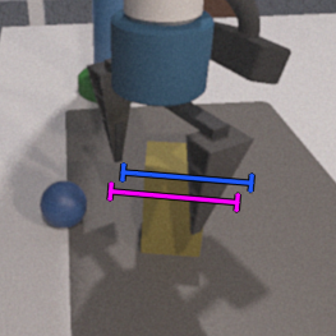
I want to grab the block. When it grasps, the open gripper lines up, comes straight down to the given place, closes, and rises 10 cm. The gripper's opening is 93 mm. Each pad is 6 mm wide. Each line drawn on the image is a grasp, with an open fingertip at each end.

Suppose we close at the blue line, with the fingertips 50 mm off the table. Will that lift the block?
Yes
